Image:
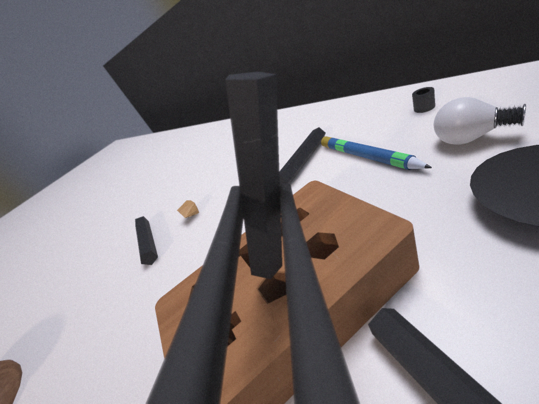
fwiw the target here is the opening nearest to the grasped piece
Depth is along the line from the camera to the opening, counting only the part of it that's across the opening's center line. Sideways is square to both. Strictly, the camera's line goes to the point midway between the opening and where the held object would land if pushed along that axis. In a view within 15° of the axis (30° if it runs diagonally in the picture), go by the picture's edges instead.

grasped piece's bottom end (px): (265,266)
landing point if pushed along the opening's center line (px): (275,280)
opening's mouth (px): (274,285)
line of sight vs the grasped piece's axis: 43°
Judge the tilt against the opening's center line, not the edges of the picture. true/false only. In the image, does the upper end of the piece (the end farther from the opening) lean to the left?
false
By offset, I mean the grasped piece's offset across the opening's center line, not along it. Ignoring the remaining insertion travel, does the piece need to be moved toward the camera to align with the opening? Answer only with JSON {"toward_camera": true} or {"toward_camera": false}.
{"toward_camera": true}
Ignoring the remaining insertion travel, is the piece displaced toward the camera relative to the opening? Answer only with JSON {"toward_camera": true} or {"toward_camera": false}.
{"toward_camera": false}
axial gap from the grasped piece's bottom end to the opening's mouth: 13.6 mm
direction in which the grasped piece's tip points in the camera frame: [0.05, 0.83, 0.55]
